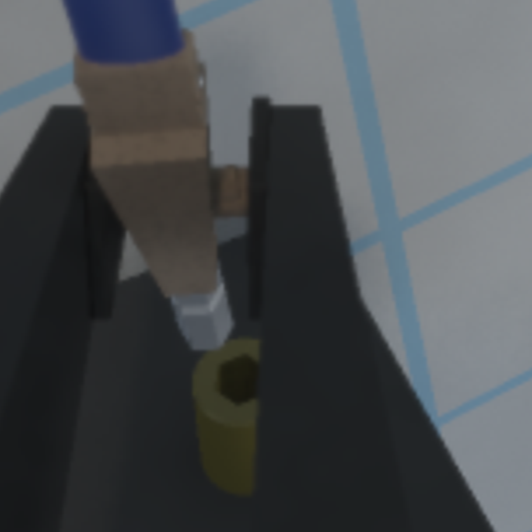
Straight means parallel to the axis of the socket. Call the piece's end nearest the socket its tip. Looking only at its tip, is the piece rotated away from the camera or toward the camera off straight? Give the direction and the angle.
Away from the camera, 10.2°

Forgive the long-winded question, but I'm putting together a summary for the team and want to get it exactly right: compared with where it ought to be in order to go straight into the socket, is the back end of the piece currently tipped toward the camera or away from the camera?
Toward

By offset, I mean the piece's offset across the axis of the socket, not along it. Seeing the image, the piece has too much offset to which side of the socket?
The left

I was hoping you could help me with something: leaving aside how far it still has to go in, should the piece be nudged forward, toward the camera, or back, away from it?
back

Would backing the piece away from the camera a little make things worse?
No

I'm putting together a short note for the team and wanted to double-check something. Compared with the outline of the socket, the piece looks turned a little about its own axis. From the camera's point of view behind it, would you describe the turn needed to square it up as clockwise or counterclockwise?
Counterclockwise

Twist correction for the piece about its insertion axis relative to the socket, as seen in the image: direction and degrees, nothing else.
counterclockwise 21.6°

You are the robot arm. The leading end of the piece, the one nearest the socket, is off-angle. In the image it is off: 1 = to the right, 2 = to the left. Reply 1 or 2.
1

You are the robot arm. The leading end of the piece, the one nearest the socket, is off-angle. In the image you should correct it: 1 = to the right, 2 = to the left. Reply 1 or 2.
2

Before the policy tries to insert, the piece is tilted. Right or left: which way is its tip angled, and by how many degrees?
Right, 3.6 degrees
